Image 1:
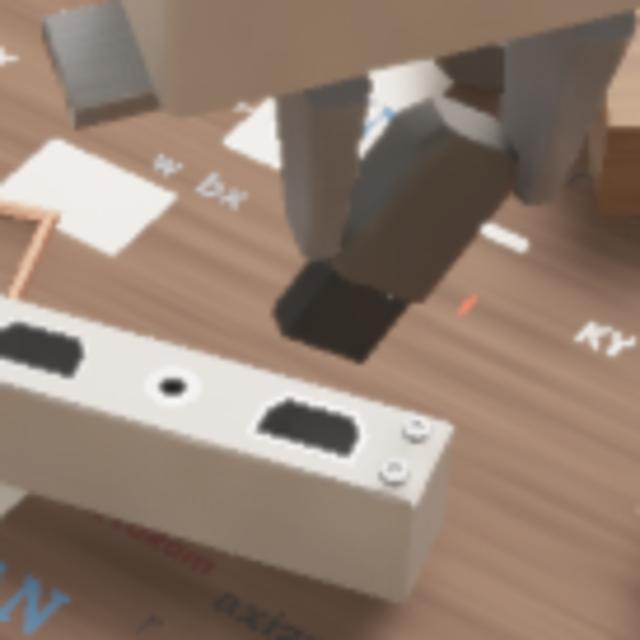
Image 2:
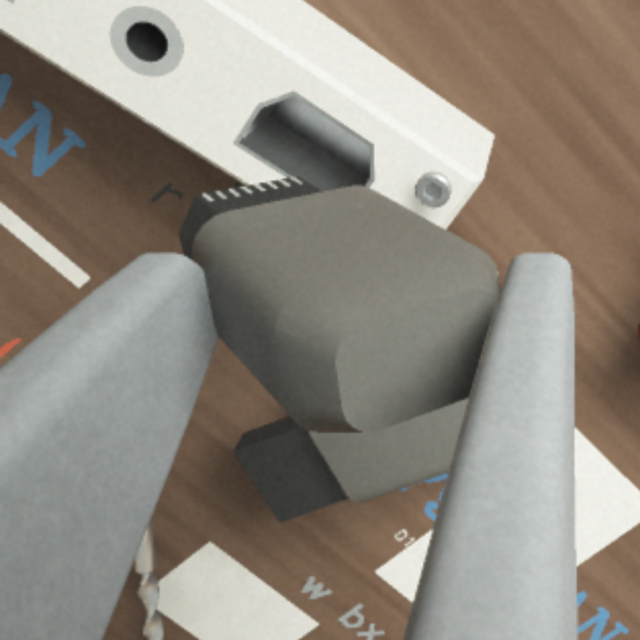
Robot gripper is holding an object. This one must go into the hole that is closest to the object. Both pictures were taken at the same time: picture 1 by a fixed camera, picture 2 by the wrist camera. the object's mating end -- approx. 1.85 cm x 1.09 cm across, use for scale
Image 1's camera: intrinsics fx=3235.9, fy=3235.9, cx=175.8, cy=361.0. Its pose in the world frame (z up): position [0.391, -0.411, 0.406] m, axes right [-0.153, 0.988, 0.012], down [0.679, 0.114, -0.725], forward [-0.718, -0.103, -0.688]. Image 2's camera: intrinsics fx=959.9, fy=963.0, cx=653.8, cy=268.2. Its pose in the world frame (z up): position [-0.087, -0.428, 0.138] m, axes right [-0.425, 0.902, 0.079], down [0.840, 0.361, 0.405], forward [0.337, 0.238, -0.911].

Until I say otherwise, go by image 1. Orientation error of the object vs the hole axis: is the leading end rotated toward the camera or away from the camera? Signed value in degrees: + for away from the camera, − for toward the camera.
-15
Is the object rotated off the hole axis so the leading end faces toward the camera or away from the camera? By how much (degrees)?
Toward, 15°
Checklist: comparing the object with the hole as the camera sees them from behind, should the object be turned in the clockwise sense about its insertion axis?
Yes
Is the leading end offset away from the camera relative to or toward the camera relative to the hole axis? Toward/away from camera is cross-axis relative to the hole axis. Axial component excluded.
Toward
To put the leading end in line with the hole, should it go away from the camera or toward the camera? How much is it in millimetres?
Away, 3 mm
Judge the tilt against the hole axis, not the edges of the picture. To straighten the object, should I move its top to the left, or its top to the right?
Top to the left
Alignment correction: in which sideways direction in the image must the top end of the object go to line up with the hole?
Left
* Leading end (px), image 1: (312, 332)
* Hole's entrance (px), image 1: (311, 426)
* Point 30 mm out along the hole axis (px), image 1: (318, 305)
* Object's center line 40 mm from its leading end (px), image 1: (444, 164)
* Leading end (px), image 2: (254, 224)
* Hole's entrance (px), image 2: (312, 149)
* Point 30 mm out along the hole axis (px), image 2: (255, 219)
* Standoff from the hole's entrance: 26 mm
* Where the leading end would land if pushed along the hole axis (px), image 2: (304, 164)
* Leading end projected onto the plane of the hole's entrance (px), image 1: (306, 436)
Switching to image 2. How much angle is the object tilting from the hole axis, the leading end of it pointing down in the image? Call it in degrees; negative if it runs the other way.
+1
